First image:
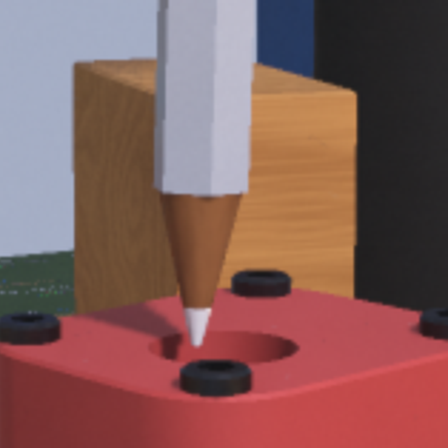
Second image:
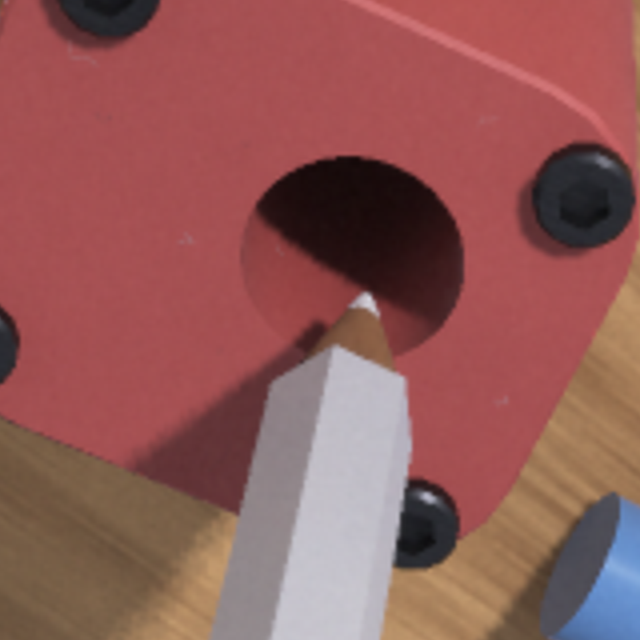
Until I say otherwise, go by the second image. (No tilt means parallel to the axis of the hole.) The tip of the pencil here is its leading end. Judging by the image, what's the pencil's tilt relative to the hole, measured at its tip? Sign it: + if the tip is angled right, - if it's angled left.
3°
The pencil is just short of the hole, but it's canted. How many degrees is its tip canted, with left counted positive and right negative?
-3°
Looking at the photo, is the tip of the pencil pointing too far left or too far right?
It's pointing too far right.
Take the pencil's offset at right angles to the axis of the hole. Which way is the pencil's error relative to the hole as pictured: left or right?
Right
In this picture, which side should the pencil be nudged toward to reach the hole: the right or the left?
It should be nudged toward the left.
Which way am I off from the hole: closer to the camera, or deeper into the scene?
Deeper into the scene.
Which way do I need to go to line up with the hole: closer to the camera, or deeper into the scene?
Closer to the camera.
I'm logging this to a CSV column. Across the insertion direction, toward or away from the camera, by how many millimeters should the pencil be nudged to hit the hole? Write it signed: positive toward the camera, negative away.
2.5
